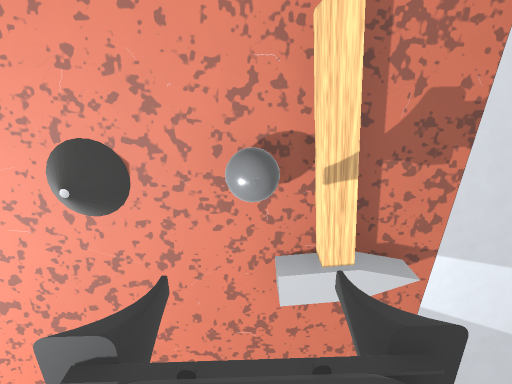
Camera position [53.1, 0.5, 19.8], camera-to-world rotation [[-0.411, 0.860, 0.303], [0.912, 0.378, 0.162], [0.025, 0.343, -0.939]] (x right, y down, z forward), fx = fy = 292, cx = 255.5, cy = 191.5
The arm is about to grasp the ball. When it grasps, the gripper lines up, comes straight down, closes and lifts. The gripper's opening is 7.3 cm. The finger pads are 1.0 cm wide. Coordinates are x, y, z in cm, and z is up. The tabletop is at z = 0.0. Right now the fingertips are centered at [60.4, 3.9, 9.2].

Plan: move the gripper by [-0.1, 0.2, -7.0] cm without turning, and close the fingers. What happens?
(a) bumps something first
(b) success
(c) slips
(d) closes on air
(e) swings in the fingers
d
